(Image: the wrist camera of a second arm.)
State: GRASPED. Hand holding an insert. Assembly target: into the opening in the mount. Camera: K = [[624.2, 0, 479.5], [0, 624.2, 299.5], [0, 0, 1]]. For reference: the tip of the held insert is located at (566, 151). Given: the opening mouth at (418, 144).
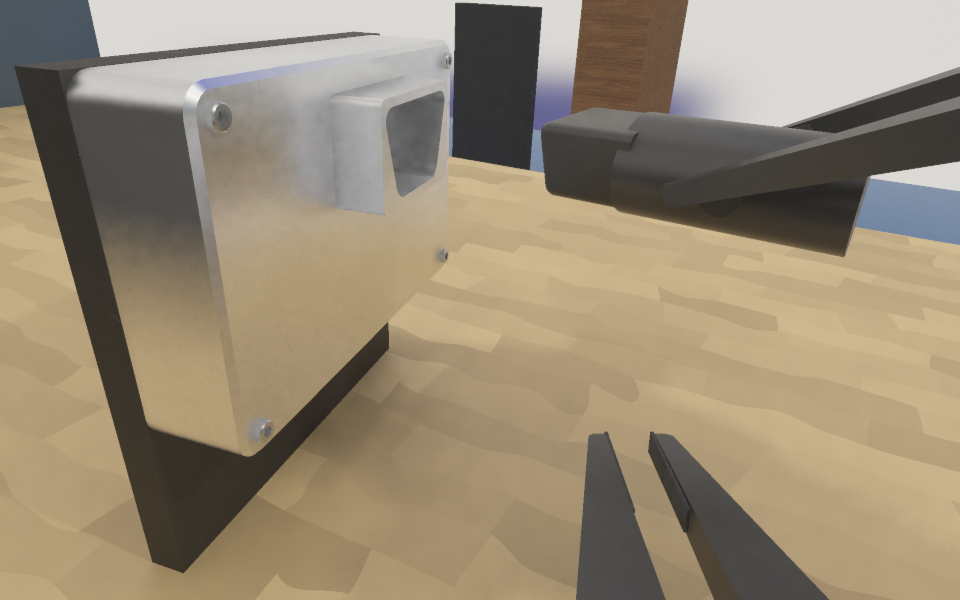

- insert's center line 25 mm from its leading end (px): (658, 165)
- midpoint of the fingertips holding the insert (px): (692, 175)
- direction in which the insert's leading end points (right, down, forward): [-0.83, -0.26, 0.49]
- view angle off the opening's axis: 67°
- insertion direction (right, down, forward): [-0.95, -0.18, 0.27]
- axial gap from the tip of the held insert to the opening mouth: 29.2 mm
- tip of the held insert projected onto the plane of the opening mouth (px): (462, 139)
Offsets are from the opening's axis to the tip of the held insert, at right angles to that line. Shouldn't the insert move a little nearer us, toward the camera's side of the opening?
Yes
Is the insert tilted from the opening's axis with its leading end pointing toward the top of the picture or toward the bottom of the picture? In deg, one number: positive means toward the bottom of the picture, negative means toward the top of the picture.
-2
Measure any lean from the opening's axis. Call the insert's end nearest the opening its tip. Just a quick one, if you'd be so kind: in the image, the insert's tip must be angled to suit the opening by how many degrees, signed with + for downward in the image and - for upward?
+2°
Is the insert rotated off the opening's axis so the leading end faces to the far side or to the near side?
far side
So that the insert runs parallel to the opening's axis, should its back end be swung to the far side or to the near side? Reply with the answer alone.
far side
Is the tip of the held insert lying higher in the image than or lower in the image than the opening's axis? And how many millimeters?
higher, 2.5 mm
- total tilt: 15°
